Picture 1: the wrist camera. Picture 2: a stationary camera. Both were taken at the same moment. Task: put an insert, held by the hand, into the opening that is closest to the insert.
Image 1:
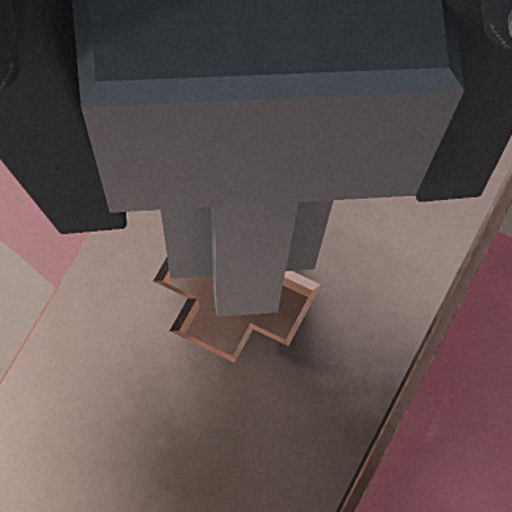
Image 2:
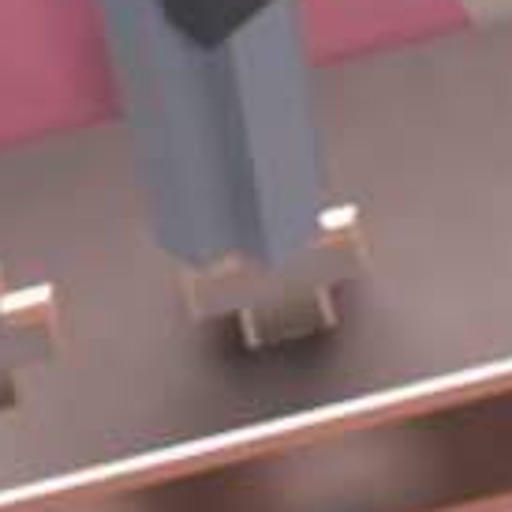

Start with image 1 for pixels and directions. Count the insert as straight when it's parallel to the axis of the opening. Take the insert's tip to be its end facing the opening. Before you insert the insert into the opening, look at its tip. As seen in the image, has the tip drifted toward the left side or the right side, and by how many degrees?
The left side, 4 degrees

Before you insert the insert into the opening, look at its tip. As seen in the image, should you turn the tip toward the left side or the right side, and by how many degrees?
The right side, 4 degrees

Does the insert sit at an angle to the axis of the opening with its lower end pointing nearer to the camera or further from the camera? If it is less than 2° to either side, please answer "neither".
Further

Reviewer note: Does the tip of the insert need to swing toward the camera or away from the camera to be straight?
The tip needs to swing 8° toward the camera.

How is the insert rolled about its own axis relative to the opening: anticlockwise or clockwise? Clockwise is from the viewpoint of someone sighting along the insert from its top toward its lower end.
Anticlockwise

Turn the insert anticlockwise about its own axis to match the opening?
No

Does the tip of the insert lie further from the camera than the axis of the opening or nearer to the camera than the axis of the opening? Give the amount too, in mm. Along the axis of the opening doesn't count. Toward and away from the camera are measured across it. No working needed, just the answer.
Further, 1.2 mm
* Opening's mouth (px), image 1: (237, 283)
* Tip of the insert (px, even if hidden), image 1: (240, 245)
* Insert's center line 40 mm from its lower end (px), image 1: (249, 82)
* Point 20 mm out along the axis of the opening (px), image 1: (222, 201)
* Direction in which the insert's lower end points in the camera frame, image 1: [-0.13, 0.09, 0.99]
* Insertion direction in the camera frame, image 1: [-0.04, 0.22, 0.97]
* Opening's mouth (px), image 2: (273, 263)
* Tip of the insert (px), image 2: (242, 217)
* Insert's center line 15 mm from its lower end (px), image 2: (217, 88)
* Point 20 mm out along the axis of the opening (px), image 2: (231, 121)
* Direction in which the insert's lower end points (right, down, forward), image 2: [0.04, 0.56, 0.83]
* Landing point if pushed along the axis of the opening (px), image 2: (257, 266)
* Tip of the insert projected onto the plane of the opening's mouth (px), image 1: (244, 272)
